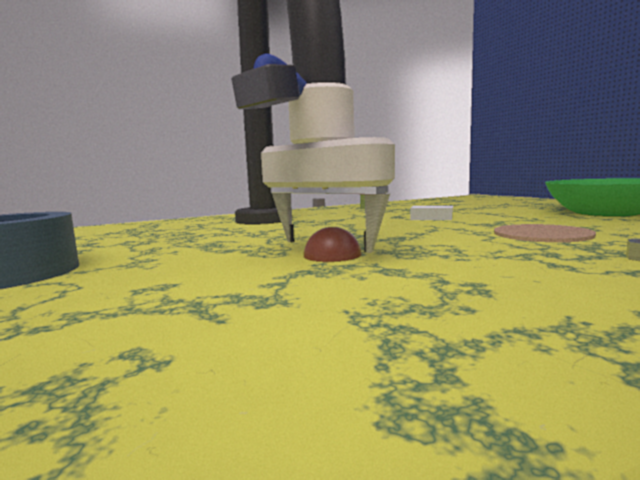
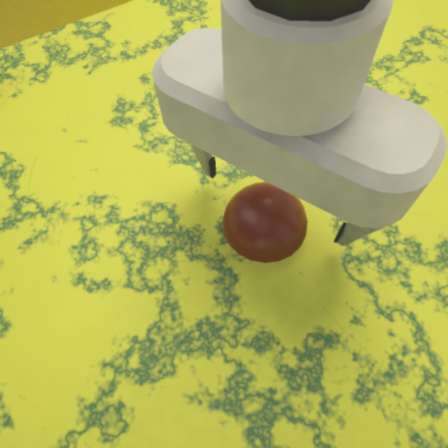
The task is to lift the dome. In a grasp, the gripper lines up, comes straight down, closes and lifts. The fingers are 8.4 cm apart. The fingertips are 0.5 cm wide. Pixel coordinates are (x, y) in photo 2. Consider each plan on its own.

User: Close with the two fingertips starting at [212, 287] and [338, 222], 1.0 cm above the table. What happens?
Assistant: A finger catches its edge, and pushes it aside.

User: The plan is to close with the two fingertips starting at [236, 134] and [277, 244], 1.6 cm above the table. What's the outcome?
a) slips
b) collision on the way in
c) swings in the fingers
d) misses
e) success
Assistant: a
